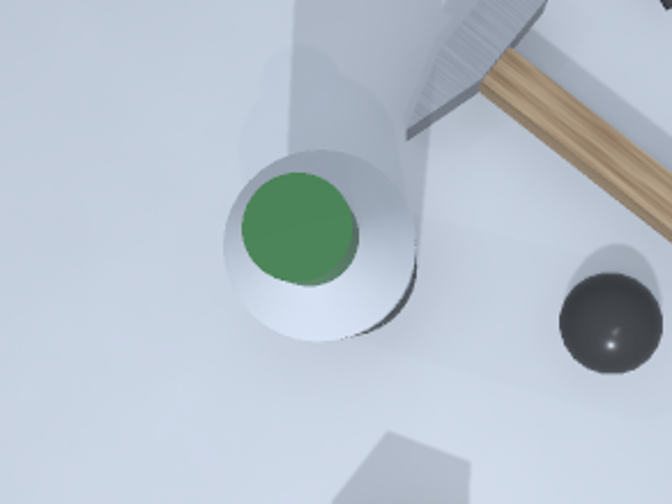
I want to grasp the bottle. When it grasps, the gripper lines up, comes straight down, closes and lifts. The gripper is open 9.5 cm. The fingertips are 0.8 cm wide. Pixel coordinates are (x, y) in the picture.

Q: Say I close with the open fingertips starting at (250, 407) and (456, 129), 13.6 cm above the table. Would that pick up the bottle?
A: No
